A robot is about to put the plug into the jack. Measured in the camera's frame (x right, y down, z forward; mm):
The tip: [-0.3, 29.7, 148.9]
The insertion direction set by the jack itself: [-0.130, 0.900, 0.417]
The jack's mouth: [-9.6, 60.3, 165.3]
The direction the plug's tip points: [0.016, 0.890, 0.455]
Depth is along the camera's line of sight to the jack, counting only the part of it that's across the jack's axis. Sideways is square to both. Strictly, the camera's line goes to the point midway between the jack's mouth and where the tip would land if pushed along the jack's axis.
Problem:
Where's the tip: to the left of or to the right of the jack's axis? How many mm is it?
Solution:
4.9 mm right
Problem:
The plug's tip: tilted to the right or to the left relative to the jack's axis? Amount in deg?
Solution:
8° right
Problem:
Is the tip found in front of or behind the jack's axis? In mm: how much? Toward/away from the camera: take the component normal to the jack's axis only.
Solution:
1.8 mm in front
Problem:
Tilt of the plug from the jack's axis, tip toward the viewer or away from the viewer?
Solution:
away
